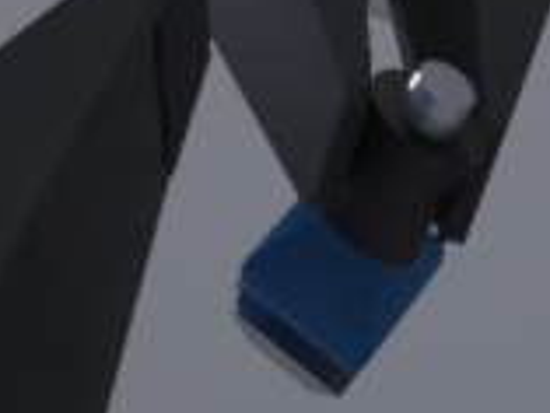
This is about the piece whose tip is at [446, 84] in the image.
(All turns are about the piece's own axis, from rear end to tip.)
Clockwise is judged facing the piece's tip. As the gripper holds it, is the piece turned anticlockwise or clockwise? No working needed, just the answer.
clockwise
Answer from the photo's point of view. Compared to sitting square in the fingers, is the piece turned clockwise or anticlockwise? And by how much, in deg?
27° clockwise
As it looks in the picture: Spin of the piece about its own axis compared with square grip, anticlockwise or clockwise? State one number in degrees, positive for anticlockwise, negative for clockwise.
-27
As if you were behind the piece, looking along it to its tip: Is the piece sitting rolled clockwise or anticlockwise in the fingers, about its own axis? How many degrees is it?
27° anticlockwise
